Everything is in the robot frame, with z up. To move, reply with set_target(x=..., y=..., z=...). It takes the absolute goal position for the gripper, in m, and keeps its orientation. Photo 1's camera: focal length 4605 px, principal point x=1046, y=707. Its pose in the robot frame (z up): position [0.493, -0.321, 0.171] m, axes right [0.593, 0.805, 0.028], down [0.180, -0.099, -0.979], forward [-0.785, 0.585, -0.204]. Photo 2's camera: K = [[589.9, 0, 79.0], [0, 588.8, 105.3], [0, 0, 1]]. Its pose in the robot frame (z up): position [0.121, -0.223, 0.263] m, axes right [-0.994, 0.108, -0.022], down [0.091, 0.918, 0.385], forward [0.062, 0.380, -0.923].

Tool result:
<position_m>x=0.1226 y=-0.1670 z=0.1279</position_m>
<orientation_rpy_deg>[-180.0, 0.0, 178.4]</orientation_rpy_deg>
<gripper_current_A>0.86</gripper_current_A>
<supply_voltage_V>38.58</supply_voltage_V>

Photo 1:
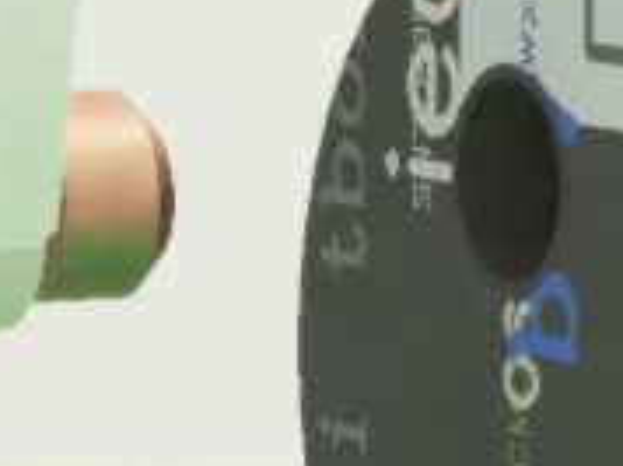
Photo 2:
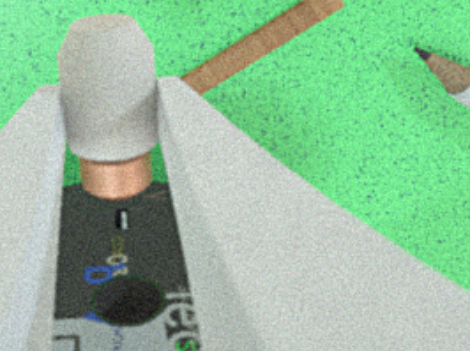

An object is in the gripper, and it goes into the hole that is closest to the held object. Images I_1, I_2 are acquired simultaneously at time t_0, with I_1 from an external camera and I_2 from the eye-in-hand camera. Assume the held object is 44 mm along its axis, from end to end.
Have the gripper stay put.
set_target(x=0.1226, y=-0.1670, z=0.1279)
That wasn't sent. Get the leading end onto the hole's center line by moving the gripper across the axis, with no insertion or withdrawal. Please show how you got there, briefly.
Now at x=0.1226 y=-0.1670 z=0.1279
Move by x=0.0000 y=0.0000 z=-0.0001
x: 0.1226 + 0.0000 = 0.1226
y: -0.1670 + 0.0000 = -0.1670
z: 0.1279 - 0.0001 = 0.1278
=> set_target(x=0.1226, y=-0.1670, z=0.1278)
